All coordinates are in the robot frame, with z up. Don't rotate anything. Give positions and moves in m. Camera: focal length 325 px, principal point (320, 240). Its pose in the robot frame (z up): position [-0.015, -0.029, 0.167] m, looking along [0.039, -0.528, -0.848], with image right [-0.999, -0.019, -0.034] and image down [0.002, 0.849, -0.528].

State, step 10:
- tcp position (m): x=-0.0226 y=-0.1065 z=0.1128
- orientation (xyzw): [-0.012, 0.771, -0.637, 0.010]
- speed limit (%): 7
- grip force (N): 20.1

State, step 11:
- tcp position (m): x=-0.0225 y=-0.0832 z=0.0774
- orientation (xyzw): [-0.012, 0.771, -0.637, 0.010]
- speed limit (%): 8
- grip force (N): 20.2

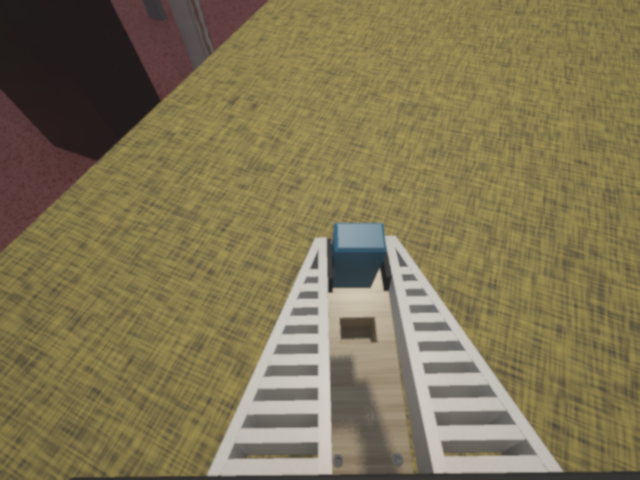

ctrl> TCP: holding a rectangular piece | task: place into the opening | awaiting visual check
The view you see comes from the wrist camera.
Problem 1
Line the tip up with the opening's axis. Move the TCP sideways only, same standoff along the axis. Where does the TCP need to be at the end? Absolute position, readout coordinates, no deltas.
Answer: x=-0.0282 y=-0.0770 z=0.0774

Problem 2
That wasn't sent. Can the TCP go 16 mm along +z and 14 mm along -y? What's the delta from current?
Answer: x=0.0000 y=-0.0140 z=0.0160

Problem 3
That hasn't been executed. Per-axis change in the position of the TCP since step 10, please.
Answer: x=0.0001 y=0.0233 z=-0.0354
